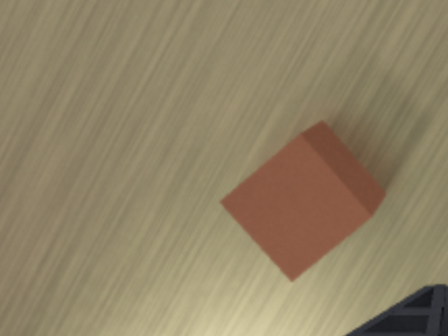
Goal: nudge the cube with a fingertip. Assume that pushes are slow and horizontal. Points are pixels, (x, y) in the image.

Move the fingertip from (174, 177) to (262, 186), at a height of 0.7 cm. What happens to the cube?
It slides along with almost no turn.
